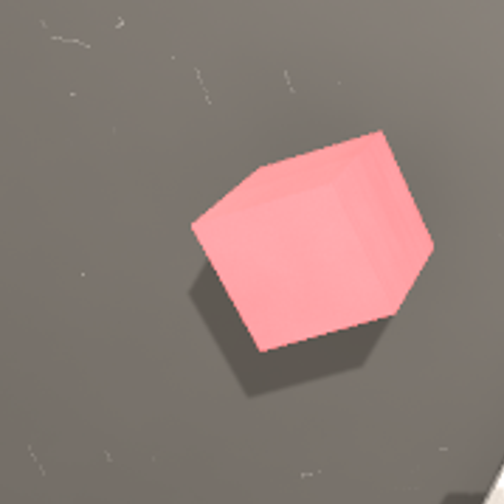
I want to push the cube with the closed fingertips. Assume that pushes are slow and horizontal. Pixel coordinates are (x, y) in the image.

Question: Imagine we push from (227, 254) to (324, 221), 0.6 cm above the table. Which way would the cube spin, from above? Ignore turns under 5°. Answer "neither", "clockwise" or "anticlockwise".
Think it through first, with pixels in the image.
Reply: In the image, it goes mostly right.
The center of mass is at (323, 236). Projected to the push's height, it's at (340, 216).
The push's line passes through the center of mass.
Pushing right, through the center of mass, slides it with almost no turn.
Answer: neither
